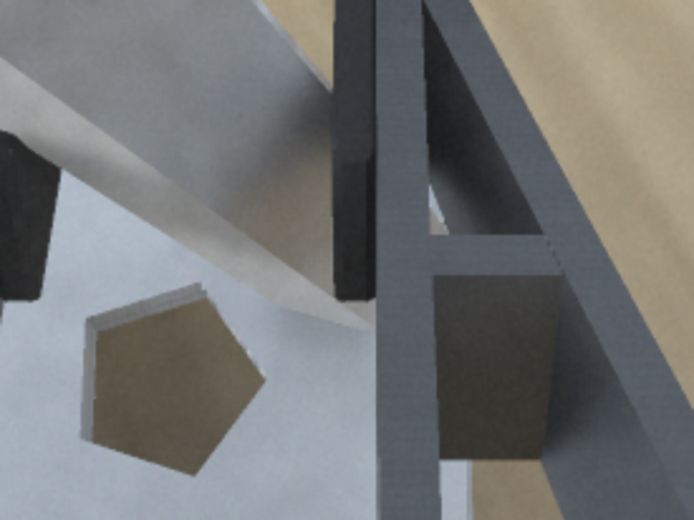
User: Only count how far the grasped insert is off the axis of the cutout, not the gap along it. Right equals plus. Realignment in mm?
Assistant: -13.5 mm
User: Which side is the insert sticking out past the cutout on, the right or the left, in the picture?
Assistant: right
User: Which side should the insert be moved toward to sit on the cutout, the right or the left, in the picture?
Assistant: left
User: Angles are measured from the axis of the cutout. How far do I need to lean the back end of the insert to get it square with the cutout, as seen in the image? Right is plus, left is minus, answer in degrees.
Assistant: 13°
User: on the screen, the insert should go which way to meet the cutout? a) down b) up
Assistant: a
